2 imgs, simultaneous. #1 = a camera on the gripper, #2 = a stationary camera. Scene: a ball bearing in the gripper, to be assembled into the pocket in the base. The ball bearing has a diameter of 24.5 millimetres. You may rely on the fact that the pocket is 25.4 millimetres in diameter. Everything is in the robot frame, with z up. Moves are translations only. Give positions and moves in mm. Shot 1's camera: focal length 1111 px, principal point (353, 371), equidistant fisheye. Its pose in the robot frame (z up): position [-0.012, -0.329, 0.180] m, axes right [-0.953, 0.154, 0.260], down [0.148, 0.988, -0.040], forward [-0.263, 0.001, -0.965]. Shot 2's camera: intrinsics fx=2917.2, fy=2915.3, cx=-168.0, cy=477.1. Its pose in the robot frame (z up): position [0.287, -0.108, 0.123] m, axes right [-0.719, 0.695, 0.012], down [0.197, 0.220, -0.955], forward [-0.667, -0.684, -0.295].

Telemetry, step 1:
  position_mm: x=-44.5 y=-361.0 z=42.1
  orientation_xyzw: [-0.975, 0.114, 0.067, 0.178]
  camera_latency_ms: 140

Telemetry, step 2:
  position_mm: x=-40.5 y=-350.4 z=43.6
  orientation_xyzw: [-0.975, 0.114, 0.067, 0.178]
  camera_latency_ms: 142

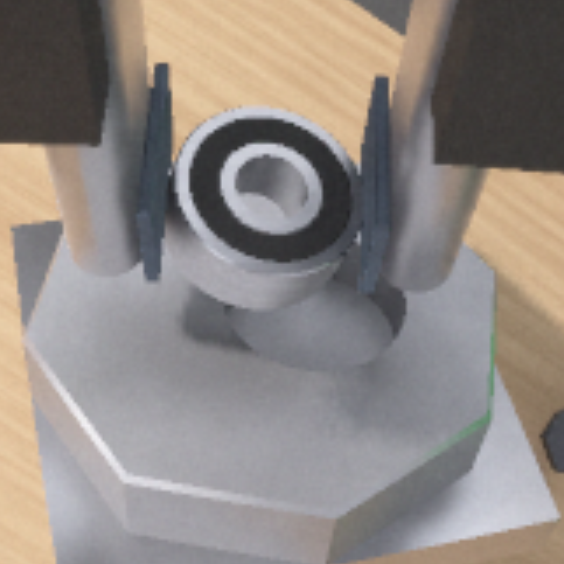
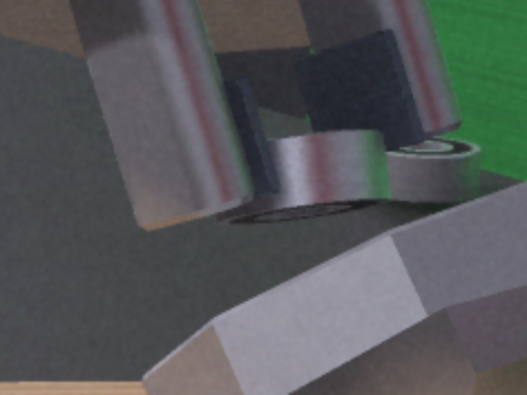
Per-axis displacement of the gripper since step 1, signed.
x=4.0 y=10.6 z=1.5

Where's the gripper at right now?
x=-40.5 y=-350.4 z=43.6

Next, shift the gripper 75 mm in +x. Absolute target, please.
x=34.5 y=-350.4 z=43.6

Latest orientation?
[-0.975, 0.114, 0.067, 0.178]
